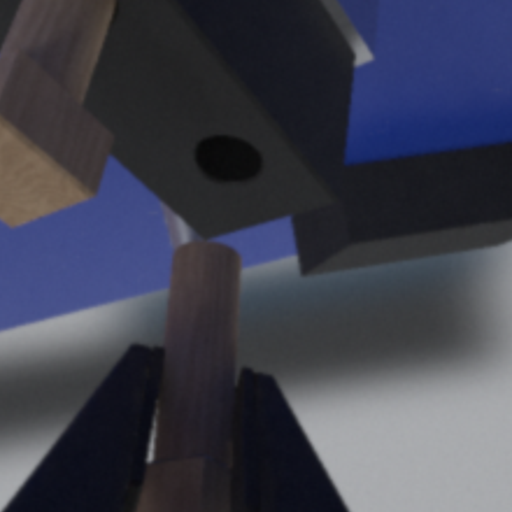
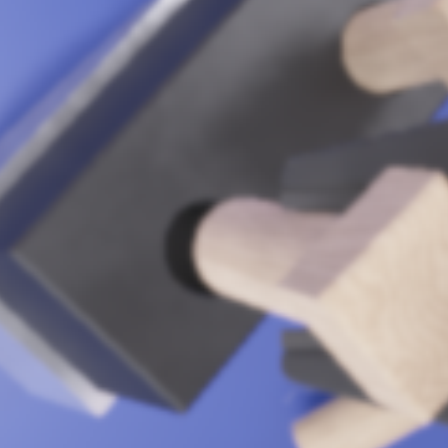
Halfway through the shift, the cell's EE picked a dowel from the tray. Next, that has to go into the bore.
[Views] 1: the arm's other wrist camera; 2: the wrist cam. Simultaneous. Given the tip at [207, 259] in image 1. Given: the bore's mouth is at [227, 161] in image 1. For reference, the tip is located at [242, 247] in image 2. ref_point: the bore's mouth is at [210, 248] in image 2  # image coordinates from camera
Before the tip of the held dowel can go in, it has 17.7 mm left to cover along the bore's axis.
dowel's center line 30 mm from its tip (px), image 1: [193, 441]
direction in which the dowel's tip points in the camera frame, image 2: [-0.40, -0.12, 0.91]
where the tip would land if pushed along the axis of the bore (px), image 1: [224, 173]
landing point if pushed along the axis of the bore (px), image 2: [187, 249]

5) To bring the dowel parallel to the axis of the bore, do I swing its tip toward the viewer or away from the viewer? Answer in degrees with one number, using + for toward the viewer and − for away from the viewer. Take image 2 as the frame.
+1
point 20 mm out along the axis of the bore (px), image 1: [207, 261]

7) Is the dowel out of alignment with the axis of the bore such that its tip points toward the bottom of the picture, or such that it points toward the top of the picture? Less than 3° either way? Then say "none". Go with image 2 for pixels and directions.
up

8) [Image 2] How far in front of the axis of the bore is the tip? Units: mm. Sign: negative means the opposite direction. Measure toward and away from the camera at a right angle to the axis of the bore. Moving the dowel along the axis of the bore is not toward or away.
+3.1

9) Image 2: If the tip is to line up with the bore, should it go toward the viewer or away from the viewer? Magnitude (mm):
away, 3.1 mm
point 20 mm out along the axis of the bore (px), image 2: [275, 246]

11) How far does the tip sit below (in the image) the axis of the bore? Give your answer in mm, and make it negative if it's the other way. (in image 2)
+0.1
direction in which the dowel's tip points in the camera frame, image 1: [0.05, -0.90, 0.44]
